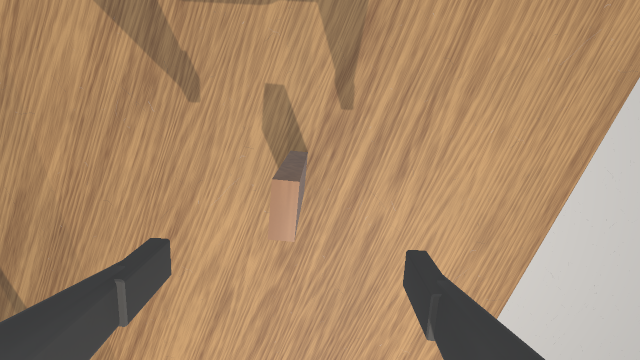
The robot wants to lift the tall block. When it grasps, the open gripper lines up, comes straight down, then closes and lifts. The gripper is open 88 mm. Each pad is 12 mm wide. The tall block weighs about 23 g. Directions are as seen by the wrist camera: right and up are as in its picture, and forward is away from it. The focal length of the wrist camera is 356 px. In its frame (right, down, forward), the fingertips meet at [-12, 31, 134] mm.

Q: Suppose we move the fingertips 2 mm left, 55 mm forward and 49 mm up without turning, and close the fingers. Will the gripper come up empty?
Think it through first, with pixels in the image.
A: Open fingertips: [210, 143] and [375, 151]
Their height above the table: 71 mm
Way in: clear.
Between the pads: nothing. They close 5 mm to the side of it.
Answer: Yes
